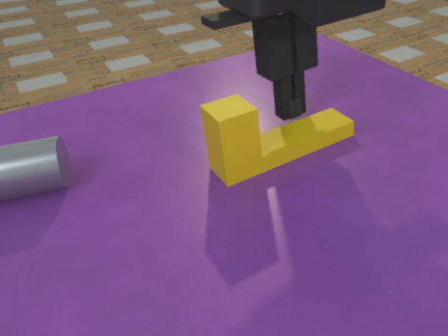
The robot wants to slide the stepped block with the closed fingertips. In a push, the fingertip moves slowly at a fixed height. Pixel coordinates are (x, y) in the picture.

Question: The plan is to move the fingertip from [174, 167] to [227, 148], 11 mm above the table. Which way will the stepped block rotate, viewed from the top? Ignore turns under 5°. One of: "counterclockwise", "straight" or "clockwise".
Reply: clockwise
